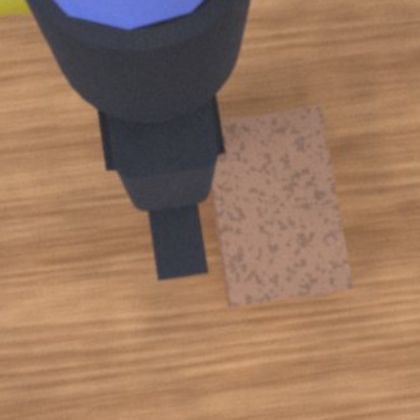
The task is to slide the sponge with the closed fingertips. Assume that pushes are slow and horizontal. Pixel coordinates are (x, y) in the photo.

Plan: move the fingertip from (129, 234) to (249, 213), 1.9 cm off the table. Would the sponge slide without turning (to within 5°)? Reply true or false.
true

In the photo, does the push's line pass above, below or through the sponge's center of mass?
Through it

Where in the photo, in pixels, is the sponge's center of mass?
(273, 209)

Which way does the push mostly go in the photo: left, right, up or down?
right
